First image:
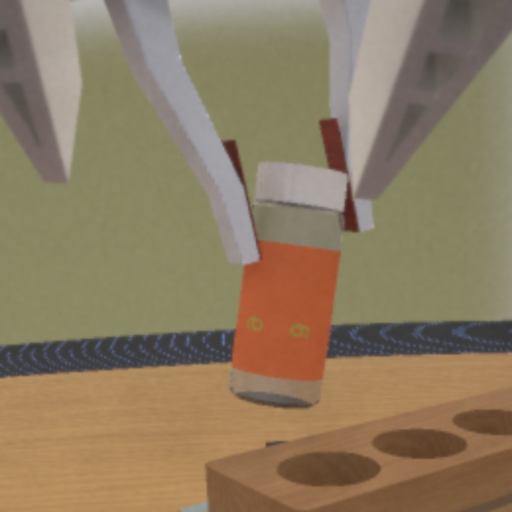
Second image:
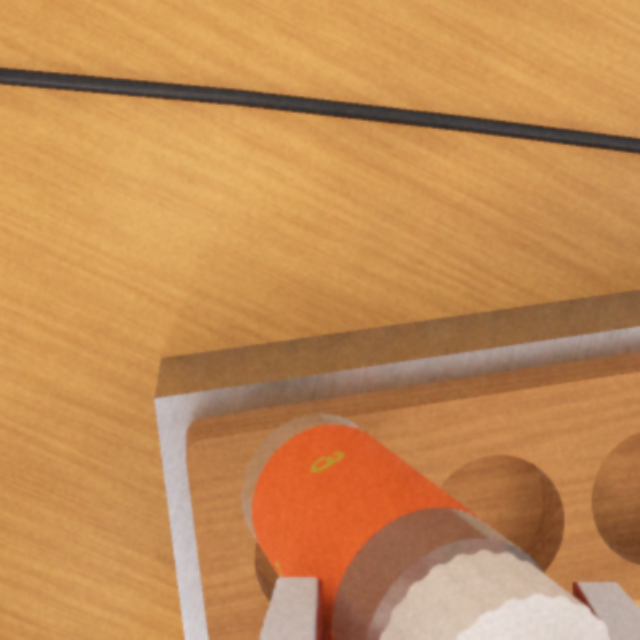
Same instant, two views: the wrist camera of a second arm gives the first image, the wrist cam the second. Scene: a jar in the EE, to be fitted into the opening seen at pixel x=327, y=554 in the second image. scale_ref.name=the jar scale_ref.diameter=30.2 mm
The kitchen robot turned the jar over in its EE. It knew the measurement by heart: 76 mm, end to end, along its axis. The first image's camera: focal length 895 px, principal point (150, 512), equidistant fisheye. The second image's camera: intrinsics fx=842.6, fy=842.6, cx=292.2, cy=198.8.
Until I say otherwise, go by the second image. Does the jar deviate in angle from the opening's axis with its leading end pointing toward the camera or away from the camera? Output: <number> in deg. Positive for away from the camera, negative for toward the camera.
-4.3
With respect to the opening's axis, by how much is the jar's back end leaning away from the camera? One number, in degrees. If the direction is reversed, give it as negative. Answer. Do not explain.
4.3
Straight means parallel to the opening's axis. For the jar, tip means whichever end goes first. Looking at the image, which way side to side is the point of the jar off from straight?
Left
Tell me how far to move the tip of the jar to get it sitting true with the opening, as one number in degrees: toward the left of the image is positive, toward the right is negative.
-10.7°
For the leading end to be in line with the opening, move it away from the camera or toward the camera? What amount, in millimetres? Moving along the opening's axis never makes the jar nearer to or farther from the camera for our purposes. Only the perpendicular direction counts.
away, 24 mm
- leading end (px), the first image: (273, 399)
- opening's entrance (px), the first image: (328, 468)
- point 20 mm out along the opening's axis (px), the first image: (327, 407)
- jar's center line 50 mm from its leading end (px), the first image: (293, 248)
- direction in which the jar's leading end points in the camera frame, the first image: [-0.11, 0.94, 0.31]
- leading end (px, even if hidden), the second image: (310, 484)
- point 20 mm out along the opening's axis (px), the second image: (343, 599)
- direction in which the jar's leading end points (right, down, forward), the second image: [-0.32, -0.04, 0.95]
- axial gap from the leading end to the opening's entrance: 18 mm
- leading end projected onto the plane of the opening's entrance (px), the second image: (299, 454)
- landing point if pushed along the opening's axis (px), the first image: (275, 452)
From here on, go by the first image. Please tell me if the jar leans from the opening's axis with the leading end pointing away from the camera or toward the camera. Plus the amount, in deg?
toward, 5.4°
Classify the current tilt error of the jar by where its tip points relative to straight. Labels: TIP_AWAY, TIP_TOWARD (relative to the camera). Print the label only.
TIP_TOWARD
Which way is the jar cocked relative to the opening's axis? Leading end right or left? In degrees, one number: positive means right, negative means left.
-10.1
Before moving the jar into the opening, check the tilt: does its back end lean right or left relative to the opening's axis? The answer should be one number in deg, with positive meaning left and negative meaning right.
-10.1
